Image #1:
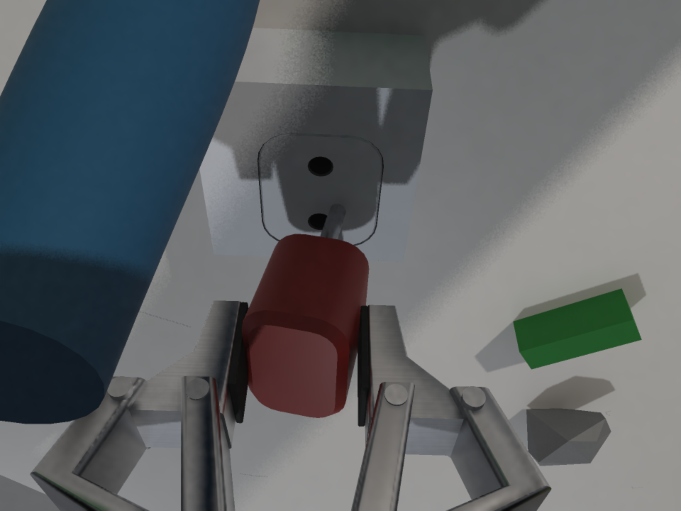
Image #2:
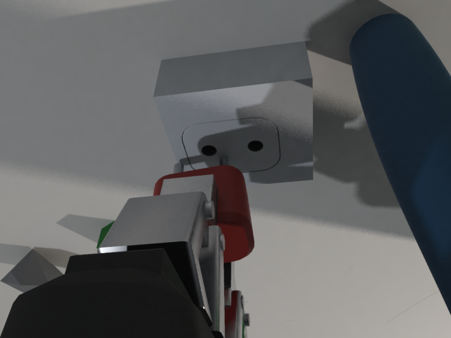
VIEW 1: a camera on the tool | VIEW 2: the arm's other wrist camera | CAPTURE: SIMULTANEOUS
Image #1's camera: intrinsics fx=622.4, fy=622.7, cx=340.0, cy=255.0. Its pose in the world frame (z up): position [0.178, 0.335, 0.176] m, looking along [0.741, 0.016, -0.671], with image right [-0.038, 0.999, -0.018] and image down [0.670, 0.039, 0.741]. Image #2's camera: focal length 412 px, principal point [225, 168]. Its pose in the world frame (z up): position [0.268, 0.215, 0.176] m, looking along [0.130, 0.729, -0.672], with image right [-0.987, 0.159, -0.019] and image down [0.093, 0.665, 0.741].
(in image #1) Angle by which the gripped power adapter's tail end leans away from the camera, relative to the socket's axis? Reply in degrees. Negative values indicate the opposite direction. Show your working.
If it were straight, the gripped power adapter would be seen about 46° from end-on
It's seen about 41° from end-on
Its tail end leans 46 - 41 = 5° nearer to the camera, so its leading end points further from the camera
Final answer: -5
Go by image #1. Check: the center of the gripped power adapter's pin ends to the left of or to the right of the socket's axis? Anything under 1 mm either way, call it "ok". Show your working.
Leading end at [337, 237], socket at [320, 195]
Gap along the axis ≈ 1.5 mm
Pushed straight in, it lands at [337, 233]
Its miss has a component of 19.0 px to the right
Scale that way ≈ 3.78 px/mm
Offset = 19.0 / 3.78 = 5.0 mm
Final answer: Right
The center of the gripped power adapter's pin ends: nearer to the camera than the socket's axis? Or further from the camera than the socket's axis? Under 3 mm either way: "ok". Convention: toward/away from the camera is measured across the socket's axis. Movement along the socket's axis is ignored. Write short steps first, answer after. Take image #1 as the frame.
Image #1: leading end at [337, 237], socket at [320, 195]
Image #2: leading end at [201, 162], socket at [232, 148]
Let g be the gap along the axis, d the offset away from image #1's camera, and s the offset to the right in image #1
s ≈ 5.0 mm
In image #1 it looks 11.0 mm out along the axis: 0.67 g + 0.74 d - 0.02 s = 11.0
In image #2 it looks -12.7 mm across the axis (right is positive): -0.99 d + 0.15 s = -12.7
Solving: g = 1.6 mm, d = 13.6 mm
Final answer: Further
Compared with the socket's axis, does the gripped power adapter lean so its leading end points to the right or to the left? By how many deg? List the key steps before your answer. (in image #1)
Leading end at [337, 237]
30 mm back along its center line: [311, 317]
If it were straight, that would be at [334, 327]
The difference has a component of 23.3 px to the left
At about 4.21 px/mm, that's 23.3 / 4.21 = 5.5 mm
Its tail end leans asin(5.5 / 30) = 11° that way, so its leading end points to the right
Final answer: 11° right
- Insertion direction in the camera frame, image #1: [0.02, -0.74, 0.67]
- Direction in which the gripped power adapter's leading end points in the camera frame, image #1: [0.20, -0.65, 0.73]
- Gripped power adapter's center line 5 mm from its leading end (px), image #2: [201, 169]
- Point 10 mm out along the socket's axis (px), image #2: [231, 166]
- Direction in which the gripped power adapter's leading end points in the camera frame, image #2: [-0.05, -0.59, 0.80]
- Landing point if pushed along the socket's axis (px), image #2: [201, 159]
